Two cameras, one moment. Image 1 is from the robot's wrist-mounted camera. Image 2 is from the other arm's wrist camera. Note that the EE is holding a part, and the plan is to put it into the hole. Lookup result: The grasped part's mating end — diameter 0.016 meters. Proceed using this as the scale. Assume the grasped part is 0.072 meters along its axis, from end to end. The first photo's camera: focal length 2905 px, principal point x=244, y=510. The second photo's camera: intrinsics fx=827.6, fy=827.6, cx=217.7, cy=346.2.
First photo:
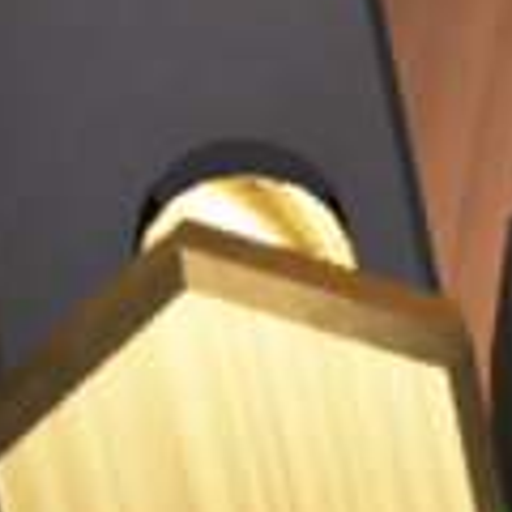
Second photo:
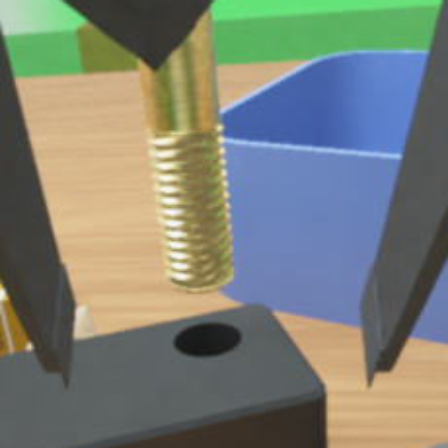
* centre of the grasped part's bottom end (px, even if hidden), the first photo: x=245, y=282
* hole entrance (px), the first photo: x=242, y=245
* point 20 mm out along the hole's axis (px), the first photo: x=241, y=292
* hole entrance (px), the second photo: x=207, y=339
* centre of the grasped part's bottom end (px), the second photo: x=201, y=278
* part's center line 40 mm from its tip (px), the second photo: x=181, y=104
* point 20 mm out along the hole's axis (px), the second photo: x=199, y=263
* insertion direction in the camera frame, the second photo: [0.09, 0.86, 0.51]
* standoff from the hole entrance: 16.1 mm
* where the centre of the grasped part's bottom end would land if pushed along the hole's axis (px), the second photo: x=207, y=338
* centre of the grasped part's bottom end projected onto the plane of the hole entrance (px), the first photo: x=245, y=245
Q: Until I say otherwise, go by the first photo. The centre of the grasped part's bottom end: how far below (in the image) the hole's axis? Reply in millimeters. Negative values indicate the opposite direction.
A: 0.0
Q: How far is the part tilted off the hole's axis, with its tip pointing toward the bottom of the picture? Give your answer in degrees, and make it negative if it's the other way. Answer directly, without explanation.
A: 0
